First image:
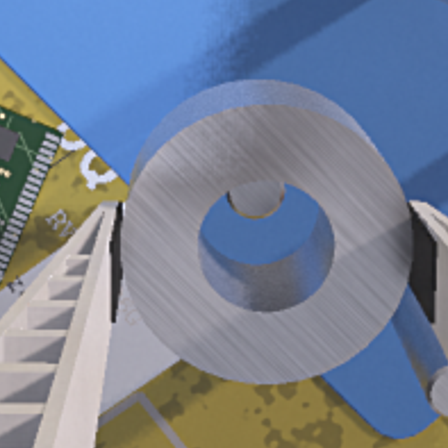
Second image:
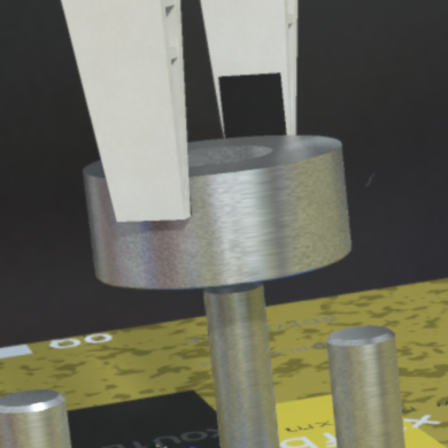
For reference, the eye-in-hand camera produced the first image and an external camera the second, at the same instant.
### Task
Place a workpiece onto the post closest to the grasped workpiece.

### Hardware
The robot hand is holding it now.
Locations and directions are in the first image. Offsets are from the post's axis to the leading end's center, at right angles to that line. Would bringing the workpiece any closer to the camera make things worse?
No
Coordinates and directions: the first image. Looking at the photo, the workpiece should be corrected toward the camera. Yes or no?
Yes
